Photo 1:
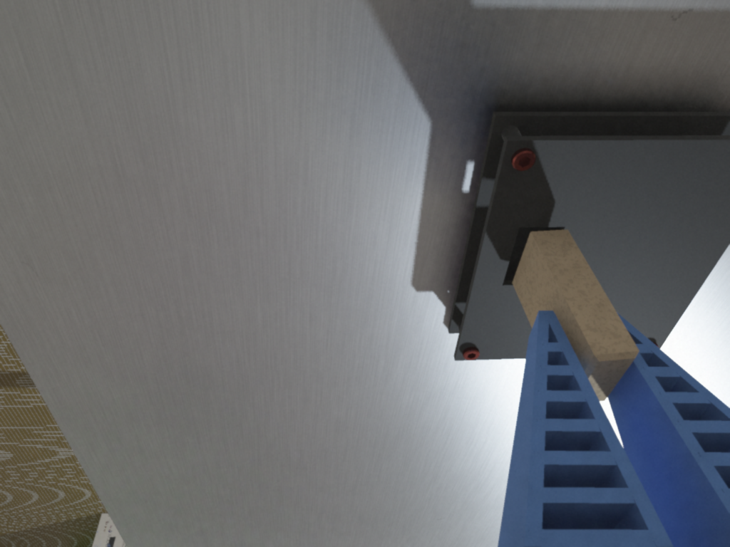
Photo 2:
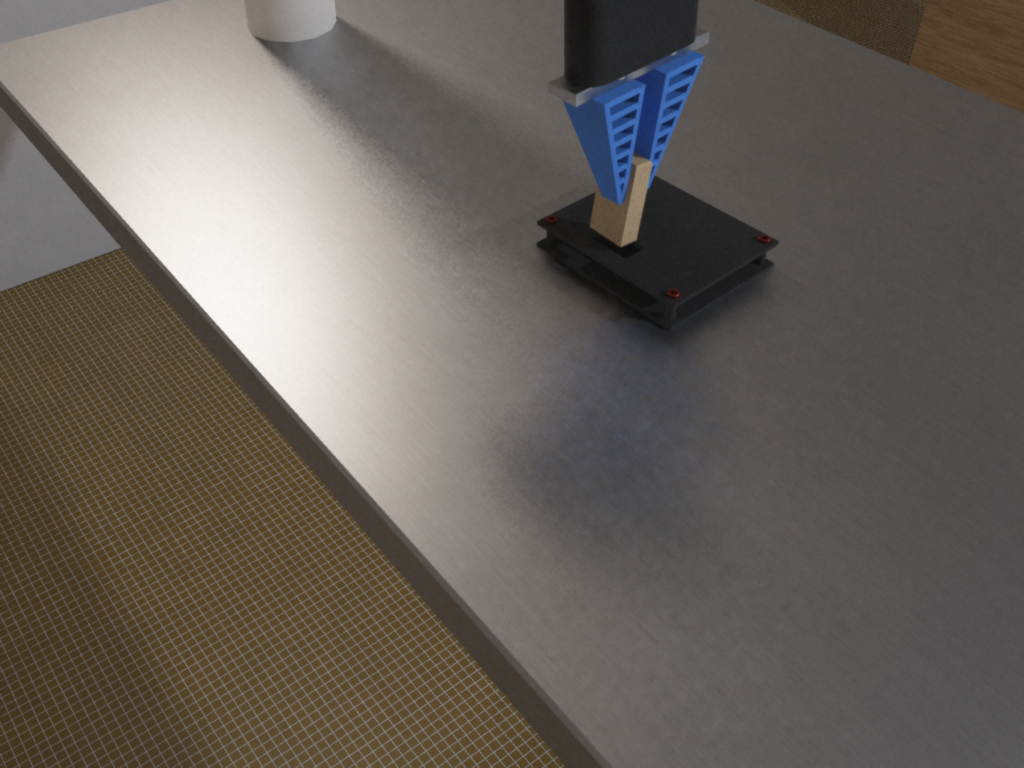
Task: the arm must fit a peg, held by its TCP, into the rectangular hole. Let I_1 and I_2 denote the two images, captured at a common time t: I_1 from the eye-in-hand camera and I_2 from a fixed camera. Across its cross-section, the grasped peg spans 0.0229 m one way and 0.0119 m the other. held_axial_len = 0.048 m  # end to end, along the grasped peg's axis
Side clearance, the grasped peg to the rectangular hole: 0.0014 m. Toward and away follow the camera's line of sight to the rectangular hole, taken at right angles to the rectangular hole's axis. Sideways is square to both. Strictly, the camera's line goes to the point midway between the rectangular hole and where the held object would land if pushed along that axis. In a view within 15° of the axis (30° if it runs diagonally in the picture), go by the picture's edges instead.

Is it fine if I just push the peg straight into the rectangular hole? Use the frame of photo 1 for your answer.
Not yet. Swing the peg's back end 2.6° left and 4.5° toward the camera, pivoting on its tip. Move the peg 1.8 mm left and 3.4 mm away from the camera. Then push it straight in.
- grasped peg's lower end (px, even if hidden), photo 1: (537, 254)
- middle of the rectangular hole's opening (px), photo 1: (532, 257)
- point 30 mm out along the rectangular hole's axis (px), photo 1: (561, 327)
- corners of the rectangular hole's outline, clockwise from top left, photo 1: (519, 227), (565, 226), (543, 284), (502, 285)
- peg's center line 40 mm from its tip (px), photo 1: (589, 358)
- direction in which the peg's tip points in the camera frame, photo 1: [-0.13, -0.72, 0.68]
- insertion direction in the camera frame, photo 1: [-0.06, -0.69, 0.72]
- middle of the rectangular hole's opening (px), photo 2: (617, 242)
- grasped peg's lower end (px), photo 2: (612, 235)
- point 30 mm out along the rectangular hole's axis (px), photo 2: (622, 193)
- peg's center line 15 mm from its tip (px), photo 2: (617, 210)
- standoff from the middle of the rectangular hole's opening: 3.0 mm
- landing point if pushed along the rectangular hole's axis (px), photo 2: (612, 239)
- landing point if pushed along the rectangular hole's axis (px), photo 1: (534, 248)
